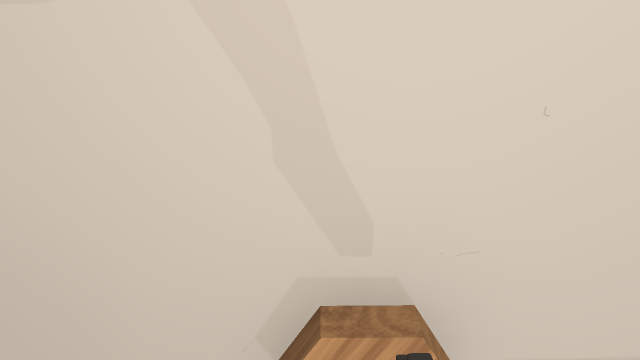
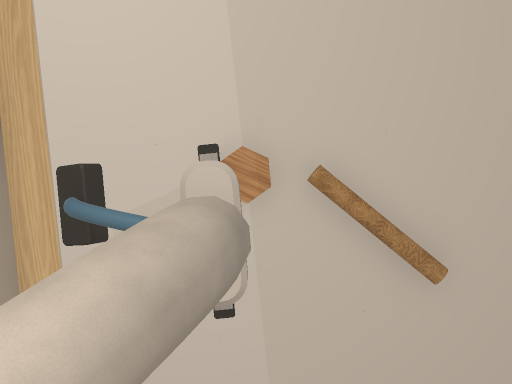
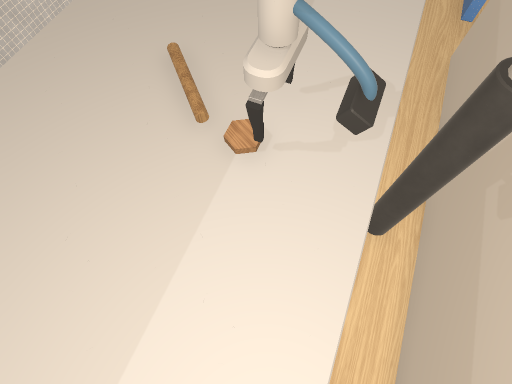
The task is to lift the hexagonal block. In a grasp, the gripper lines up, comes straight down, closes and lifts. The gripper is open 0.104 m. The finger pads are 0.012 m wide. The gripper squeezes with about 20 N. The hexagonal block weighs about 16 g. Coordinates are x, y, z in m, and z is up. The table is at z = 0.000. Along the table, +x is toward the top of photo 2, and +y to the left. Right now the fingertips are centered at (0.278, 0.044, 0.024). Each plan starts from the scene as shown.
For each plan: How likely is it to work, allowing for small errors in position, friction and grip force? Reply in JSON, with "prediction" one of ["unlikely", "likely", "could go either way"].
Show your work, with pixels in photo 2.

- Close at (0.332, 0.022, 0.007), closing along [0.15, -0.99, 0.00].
Open fingertips: (193, 179) and (296, 163)
Their height above the table: 0.007 m
Way in: clear.
The fingers overlap it by 0.005 m from their tips.
Width at the pads: 0.049 m
Once gripped, the pads press on it head-on.
Weight: about 16 g
Center of mass: (245, 174), 0.003 m horizontally from the middle of where it's gripped
The pads can hold that.
Answer: {"prediction": "likely"}

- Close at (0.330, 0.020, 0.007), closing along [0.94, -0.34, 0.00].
Open fingertips: (229, 222) and (264, 124)
Their height above the table: 0.007 m
Way in: clear.
The fingers overlap it by 0.006 m from their tips.
Width at the pads: 0.050 m
Once gripped, the pads press on it head-on.
Weight: about 16 g
Center of mass: (245, 174), 0.001 m horizontally from the middle of where it's gripped
The pads can hold that.
Answer: {"prediction": "likely"}

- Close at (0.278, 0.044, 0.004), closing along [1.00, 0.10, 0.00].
Open fingertips: (217, 173) and (228, 276)
Their height above the table: 0.004 m
Way in: a finger hits the hexagonal block at (222, 172).
Answer: {"prediction": "unlikely"}

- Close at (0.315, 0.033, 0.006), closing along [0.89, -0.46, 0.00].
Open fingertips: (210, 234) and (257, 142)
Their height above the table: 0.006 m
Way in: clear.
The fingers overlap it by 0.007 m from their tips.
Width at the pads: 0.049 m
Once gripped, the pads press on it head-on.
Weight: about 16 g
Center of mass: (245, 174), 0.004 m horizontally from the middle of where it's gripped
The pads can hold that.
Answer: {"prediction": "likely"}

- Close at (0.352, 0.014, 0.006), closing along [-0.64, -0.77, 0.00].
Open fingertips: (212, 117) and (292, 184)
Their height above the table: 0.006 m
Way in: clear.
The fingers overlap it by 0.006 m from their tips.
They only catch its edge, so the first finger pushes it aside.
Answer: {"prediction": "unlikely"}

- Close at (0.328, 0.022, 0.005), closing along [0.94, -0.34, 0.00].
Open fingertips: (227, 224) and (262, 126)
Their height above the table: 0.005 m
Way in: clear.
The fingers overlap it by 0.008 m from their tips.
Width at the pads: 0.050 m
Once gripped, the pads press on it about 5° from head-on.
Weight: about 16 g
Center of mass: (245, 174), 0.000 m horizontally from the middle of where it's gripped
The pads can hold that.
Answer: {"prediction": "likely"}
